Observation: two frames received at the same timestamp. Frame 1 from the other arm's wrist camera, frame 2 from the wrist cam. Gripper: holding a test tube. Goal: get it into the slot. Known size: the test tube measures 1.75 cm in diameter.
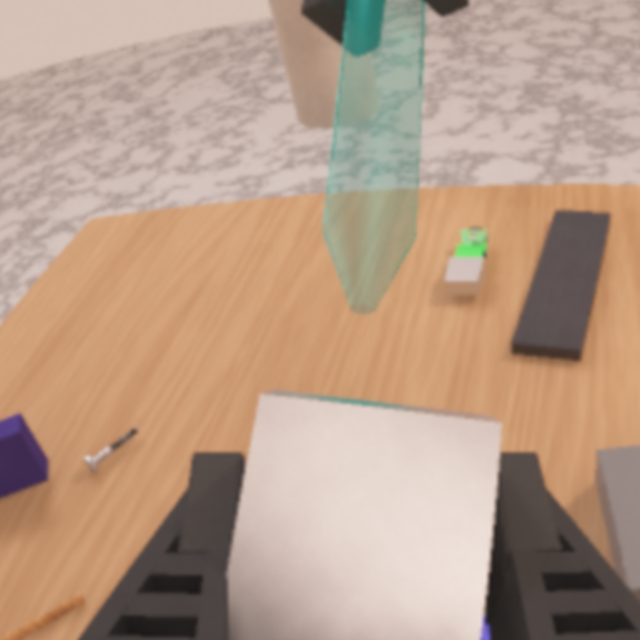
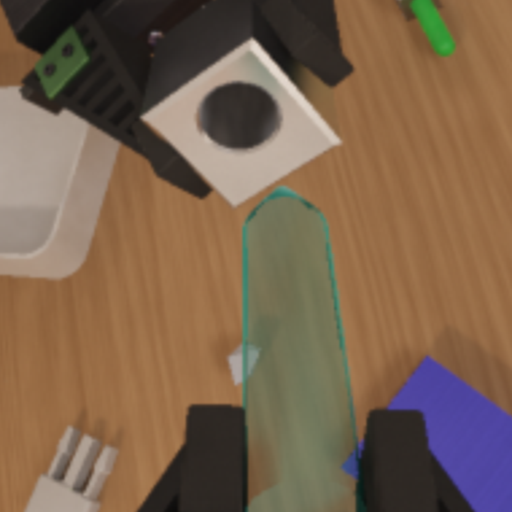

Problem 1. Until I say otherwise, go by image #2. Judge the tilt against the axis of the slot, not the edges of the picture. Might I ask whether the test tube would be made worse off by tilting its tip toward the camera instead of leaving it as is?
No
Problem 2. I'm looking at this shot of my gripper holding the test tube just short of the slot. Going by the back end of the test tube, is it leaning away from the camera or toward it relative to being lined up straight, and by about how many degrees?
Toward the camera, 4°
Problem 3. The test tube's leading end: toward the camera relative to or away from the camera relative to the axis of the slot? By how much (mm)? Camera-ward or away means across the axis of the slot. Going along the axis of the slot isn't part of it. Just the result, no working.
away, 5 mm
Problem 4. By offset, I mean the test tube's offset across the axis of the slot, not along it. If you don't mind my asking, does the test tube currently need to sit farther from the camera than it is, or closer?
closer
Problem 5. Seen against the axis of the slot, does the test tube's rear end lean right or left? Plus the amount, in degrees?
right, 1°
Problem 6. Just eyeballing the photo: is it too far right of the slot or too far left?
It's too far right.
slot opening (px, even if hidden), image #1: [370, 431]
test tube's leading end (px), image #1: [362, 309]
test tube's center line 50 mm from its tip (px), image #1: [380, 95]
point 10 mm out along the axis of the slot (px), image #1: [378, 372]
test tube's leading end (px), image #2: [282, 194]
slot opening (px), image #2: [239, 118]
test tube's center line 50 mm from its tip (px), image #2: [293, 342]
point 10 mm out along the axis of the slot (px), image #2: [238, 140]
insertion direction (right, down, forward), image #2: [0.00, -0.79, 0.61]
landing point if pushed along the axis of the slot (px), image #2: [278, 134]
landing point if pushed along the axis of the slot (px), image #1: [342, 446]
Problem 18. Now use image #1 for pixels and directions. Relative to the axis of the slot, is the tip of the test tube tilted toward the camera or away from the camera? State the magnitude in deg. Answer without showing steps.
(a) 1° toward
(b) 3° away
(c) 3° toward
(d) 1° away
b
